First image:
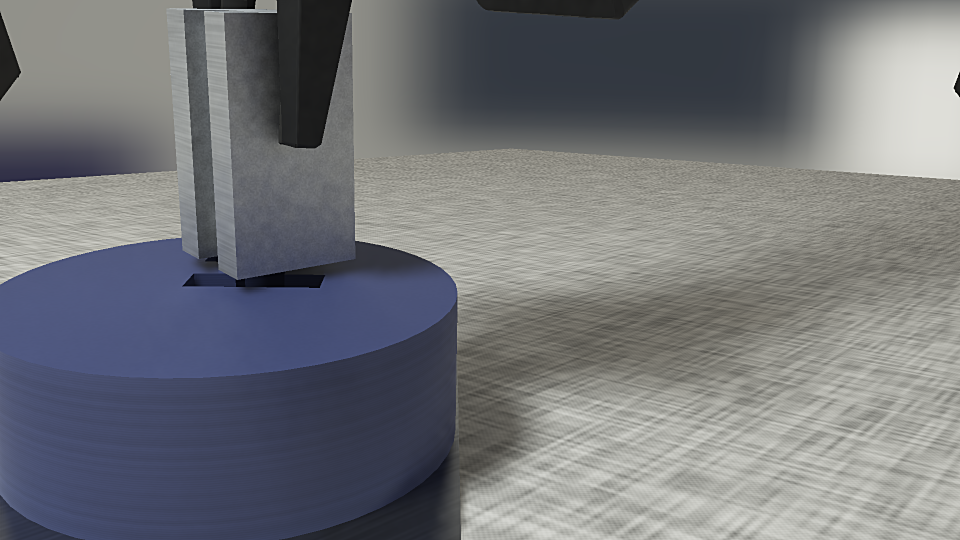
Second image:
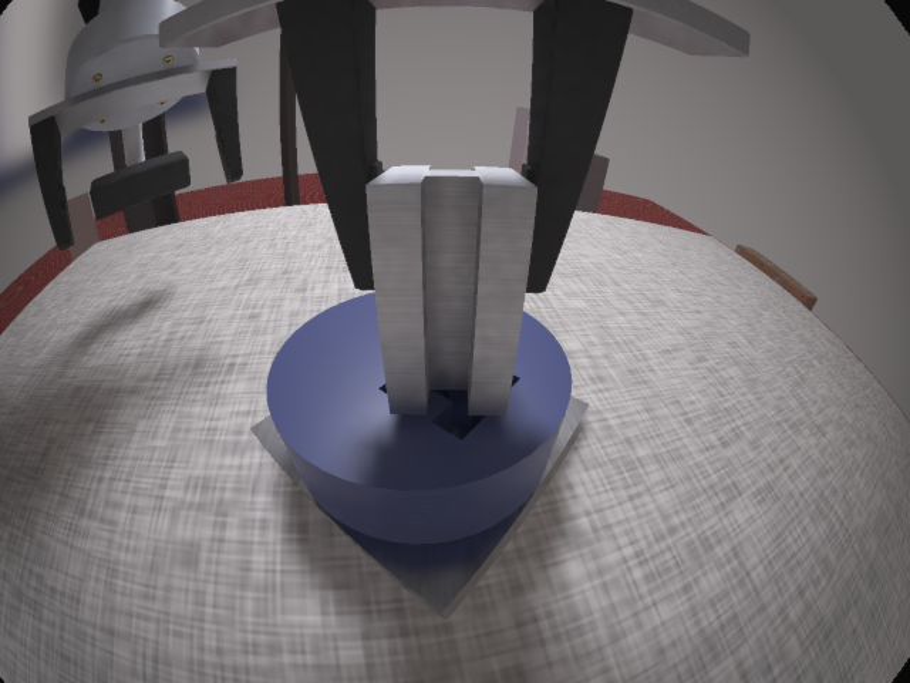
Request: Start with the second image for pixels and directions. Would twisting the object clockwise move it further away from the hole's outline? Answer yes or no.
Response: No
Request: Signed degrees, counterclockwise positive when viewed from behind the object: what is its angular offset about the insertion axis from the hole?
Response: +37
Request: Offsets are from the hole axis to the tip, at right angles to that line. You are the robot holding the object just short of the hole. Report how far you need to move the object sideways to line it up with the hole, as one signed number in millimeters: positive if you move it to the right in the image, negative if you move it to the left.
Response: +1 mm
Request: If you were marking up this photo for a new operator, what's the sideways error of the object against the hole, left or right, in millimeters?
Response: Left, 1 mm
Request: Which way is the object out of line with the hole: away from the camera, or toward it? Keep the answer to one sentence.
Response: It is out of line toward the camera.
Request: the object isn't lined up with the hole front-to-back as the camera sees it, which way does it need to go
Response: back, away from the camera
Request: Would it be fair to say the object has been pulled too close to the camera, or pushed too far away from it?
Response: pulled
